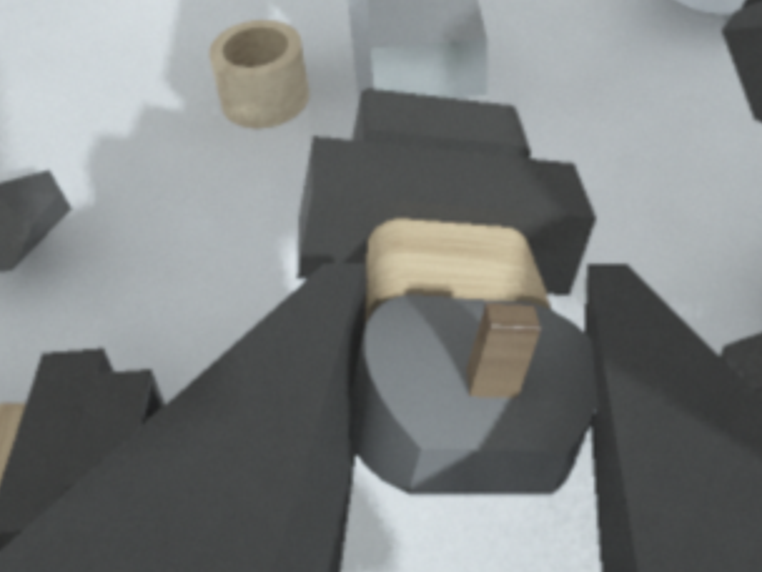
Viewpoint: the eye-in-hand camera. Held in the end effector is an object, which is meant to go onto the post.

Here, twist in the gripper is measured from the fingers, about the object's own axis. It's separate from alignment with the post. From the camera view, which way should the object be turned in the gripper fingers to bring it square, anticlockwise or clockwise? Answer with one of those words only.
anticlockwise
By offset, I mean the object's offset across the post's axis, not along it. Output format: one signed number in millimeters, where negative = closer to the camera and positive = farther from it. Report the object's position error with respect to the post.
0.9
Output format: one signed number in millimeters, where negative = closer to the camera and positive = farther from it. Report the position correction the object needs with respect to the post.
-0.9
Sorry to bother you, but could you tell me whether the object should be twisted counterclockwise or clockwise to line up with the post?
Counterclockwise
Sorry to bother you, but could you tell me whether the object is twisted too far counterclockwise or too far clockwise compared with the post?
Clockwise
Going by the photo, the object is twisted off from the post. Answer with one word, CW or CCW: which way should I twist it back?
CCW
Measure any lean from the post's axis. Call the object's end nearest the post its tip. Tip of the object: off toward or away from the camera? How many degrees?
Away, 9.9°
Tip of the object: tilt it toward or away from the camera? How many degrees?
Toward, 9.9°
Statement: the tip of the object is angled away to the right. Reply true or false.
false
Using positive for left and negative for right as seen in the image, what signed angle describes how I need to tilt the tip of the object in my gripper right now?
-1.6°
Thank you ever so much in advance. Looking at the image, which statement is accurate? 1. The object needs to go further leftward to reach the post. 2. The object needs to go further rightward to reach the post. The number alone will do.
2
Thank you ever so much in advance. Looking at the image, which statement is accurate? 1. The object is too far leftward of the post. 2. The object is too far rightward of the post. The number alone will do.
1
